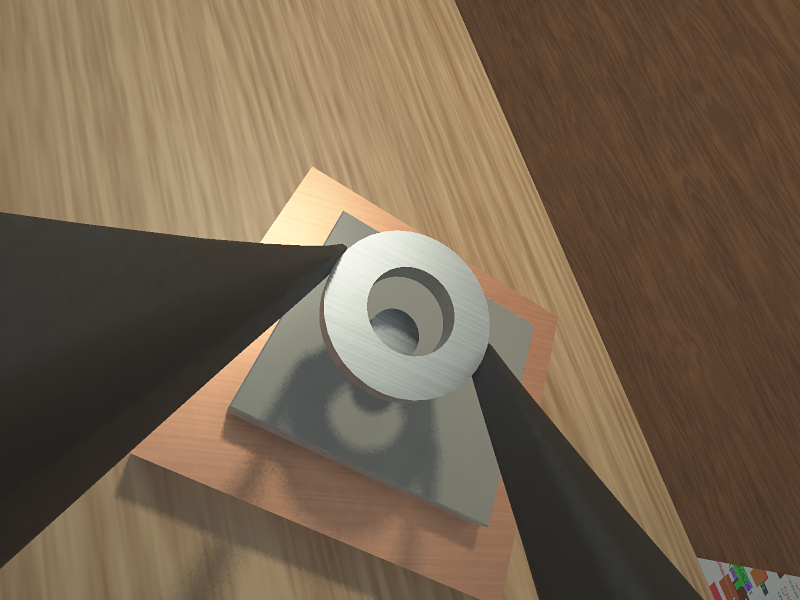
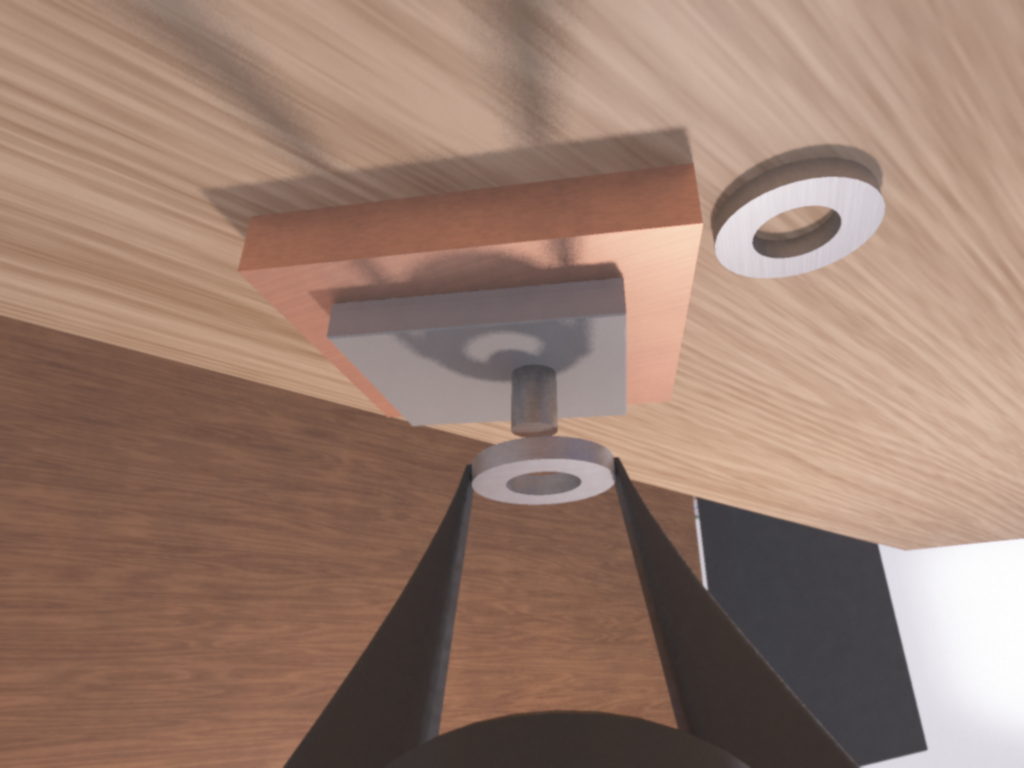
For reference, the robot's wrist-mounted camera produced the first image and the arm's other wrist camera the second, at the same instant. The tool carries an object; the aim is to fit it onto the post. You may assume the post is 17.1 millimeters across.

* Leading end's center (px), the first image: (402, 317)
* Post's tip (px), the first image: (395, 333)
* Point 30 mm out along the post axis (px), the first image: (439, 302)
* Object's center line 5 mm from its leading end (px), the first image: (408, 312)
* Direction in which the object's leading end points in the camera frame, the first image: [-0.33, 0.32, 0.89]
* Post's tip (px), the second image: (534, 430)
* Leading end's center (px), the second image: (542, 462)
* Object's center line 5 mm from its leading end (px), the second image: (543, 476)
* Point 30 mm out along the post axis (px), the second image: (534, 513)
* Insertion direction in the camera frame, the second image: [0.01, -0.91, 0.41]
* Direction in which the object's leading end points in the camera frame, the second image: [-0.03, -0.88, 0.47]
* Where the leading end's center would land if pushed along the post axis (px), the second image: (542, 430)
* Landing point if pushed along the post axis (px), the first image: (387, 329)
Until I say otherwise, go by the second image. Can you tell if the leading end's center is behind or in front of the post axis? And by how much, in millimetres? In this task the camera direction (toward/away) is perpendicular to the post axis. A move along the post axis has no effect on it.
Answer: In front, 0.4 mm
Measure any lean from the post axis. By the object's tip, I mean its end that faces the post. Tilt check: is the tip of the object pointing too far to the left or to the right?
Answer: left
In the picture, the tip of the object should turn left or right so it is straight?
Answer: right
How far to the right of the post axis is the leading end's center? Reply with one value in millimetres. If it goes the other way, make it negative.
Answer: 2.8
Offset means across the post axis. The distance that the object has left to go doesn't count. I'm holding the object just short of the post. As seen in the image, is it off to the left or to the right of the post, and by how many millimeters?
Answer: To the right, 2.8 mm
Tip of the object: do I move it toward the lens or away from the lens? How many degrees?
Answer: Toward the lens, 3.3°
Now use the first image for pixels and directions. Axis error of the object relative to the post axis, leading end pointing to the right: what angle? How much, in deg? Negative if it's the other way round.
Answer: 3.7
